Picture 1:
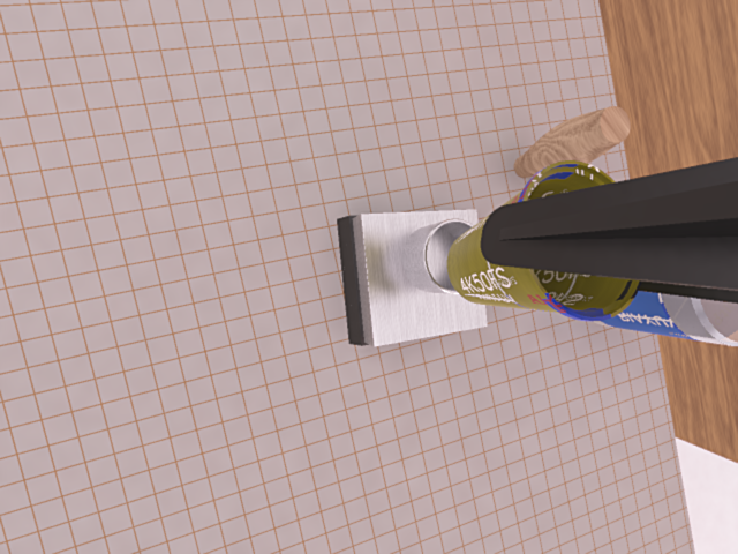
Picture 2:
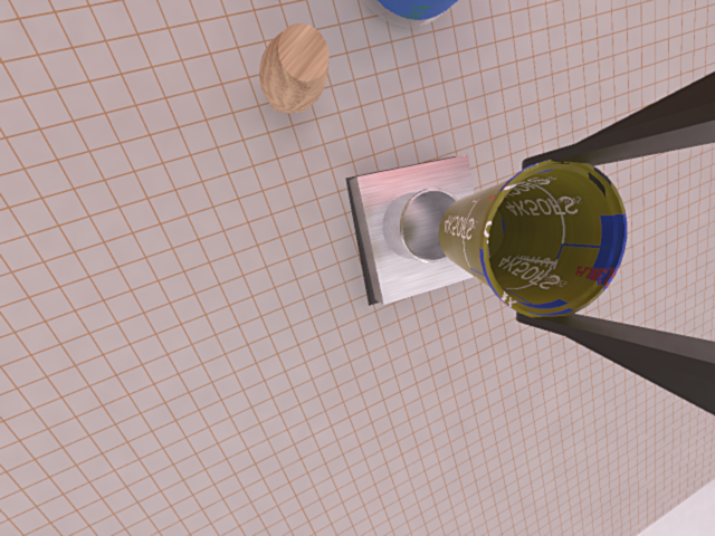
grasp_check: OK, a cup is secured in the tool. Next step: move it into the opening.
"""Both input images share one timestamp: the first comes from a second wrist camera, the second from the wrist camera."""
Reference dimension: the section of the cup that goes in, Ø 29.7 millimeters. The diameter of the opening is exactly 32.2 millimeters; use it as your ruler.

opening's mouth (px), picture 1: (457, 256)
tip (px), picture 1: (479, 267)
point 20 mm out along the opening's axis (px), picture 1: (485, 253)
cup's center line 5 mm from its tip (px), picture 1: (487, 265)
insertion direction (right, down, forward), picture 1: [-0.34, 0.01, 0.94]
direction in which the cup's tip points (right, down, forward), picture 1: [-0.31, 0.14, 0.94]
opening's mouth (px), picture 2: (434, 225)
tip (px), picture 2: (472, 232)
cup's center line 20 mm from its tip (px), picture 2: (499, 235)
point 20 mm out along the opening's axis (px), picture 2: (458, 225)
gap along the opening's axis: 20 mm
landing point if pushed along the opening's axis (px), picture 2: (446, 231)
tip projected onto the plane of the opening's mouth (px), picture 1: (450, 269)

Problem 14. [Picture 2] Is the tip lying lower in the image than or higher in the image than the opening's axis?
lower

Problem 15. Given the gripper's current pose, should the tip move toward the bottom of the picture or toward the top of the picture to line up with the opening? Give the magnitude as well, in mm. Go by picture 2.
3 mm up

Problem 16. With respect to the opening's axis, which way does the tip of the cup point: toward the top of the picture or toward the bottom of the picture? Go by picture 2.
up

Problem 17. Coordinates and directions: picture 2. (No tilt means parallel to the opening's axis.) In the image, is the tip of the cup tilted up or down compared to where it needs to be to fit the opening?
up

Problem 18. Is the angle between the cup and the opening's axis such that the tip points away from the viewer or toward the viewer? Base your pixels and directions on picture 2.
away

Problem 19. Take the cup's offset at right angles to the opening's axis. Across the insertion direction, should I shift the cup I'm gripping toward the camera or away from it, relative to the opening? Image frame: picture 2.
I should shift it toward the camera.
